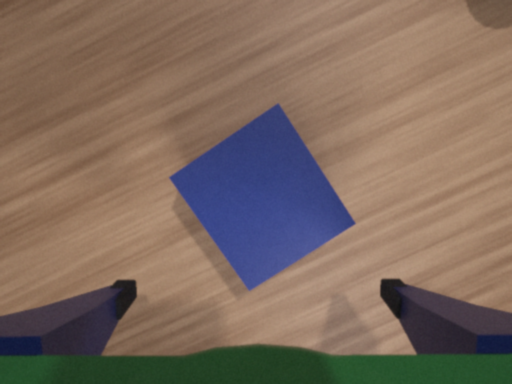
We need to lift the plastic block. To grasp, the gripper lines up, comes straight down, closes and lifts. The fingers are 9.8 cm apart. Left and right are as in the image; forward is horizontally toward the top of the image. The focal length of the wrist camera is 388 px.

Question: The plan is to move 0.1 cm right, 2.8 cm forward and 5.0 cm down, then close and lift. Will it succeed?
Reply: Yes.

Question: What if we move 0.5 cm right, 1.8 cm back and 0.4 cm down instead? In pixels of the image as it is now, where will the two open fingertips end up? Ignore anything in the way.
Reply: (153, 325) and (386, 324)

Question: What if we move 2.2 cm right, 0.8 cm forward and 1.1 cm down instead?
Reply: (195, 259) and (423, 258)

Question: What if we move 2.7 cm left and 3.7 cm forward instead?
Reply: (63, 199) and (315, 198)

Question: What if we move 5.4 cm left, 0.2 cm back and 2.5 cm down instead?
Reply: (38, 271) and (247, 270)
